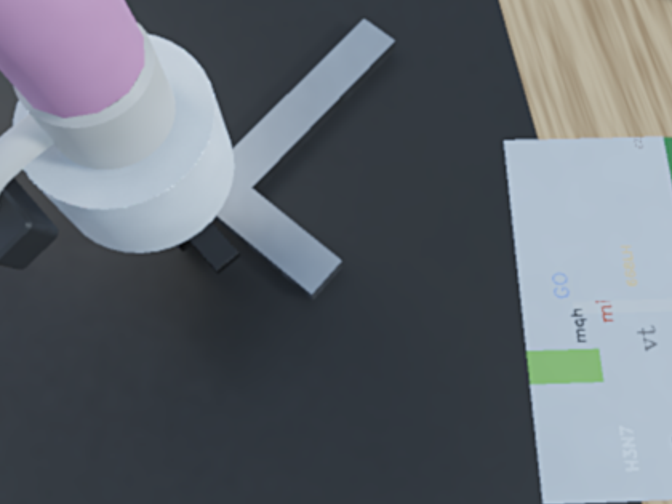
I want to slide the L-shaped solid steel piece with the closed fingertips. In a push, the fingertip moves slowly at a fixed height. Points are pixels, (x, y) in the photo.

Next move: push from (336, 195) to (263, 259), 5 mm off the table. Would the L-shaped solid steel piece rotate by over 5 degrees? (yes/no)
yes
